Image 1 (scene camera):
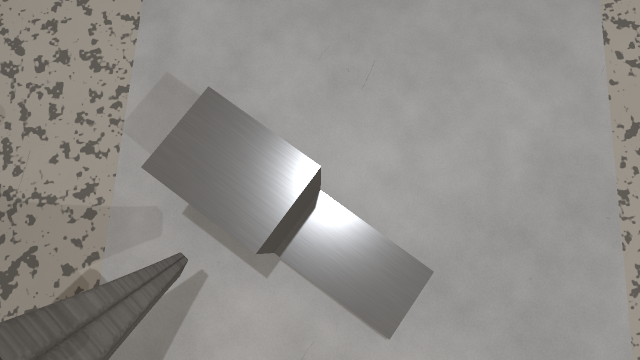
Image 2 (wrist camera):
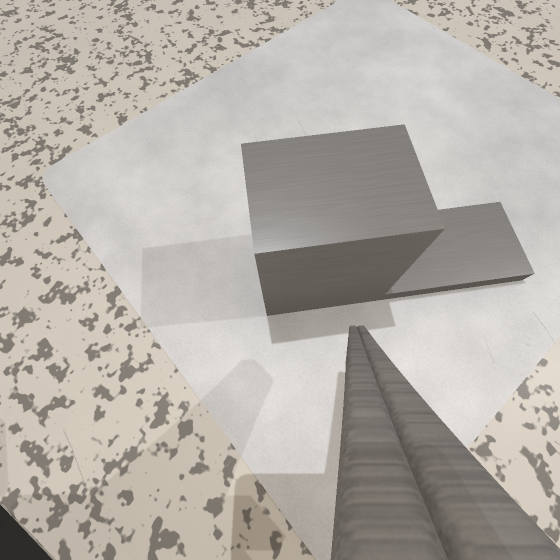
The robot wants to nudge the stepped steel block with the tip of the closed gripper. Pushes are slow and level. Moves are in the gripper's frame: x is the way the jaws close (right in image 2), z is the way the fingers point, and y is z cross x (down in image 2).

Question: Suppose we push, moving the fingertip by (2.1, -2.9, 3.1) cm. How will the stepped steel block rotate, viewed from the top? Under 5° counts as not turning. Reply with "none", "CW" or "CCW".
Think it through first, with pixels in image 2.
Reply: The push goes from (354, 343) to (398, 237).
In image 2, it goes mostly up.
The center of mass is at (344, 239). Projected to the push's height, it's at (349, 224).
The push's line passes right of the center of mass.
Pushing up, right of the center of mass, turns it counterclockwise.
Answer: CCW
